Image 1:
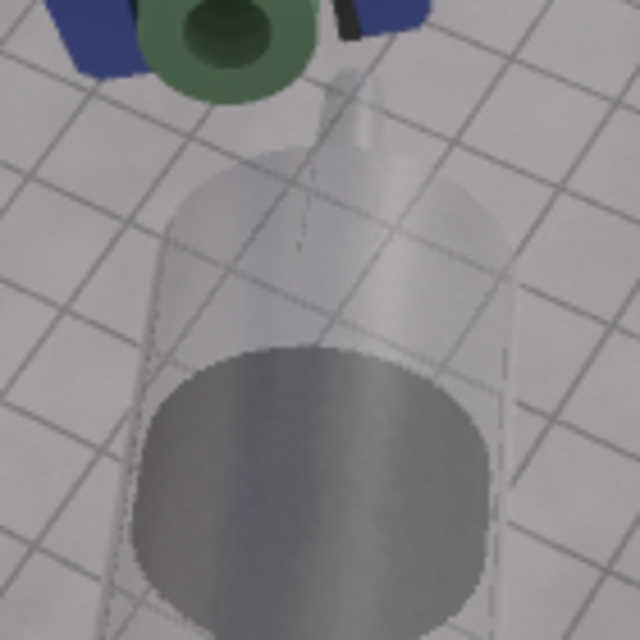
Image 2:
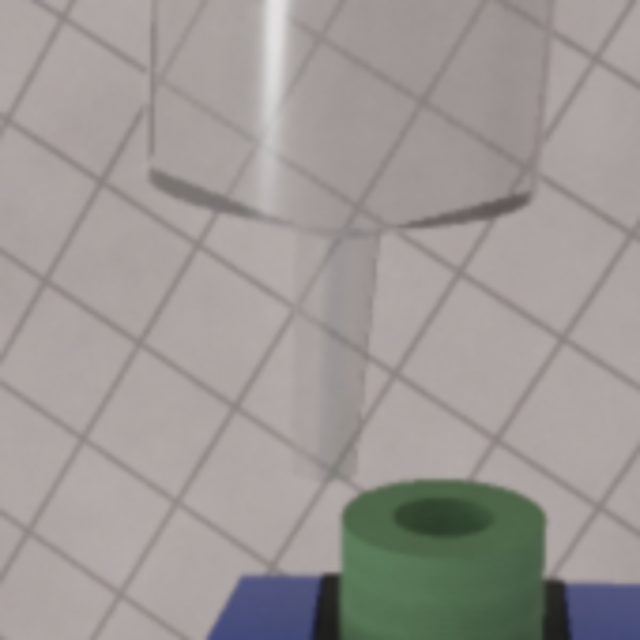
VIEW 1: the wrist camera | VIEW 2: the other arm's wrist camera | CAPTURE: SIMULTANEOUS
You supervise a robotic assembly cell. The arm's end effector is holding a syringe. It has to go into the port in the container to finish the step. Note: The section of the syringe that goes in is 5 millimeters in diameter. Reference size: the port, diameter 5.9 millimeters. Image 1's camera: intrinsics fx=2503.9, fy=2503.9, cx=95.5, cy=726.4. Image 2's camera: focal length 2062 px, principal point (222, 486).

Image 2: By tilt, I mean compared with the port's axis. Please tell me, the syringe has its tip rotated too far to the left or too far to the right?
Too far to the left.
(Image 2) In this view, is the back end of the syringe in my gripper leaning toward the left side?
No
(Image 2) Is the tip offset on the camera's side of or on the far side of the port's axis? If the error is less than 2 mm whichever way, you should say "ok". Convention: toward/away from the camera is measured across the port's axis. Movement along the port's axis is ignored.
Far side
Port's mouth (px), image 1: (227, 32)
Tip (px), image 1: (355, 93)
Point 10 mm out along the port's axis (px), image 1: (220, 133)
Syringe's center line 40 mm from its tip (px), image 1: (306, 553)
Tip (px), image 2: (323, 470)
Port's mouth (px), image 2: (443, 516)
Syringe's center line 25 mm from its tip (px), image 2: (347, 59)
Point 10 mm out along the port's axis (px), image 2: (446, 352)
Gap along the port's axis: 0 mm
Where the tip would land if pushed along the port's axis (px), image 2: (323, 474)
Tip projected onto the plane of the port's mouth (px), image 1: (355, 90)
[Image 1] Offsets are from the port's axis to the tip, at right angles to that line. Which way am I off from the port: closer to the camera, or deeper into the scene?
Deeper into the scene.
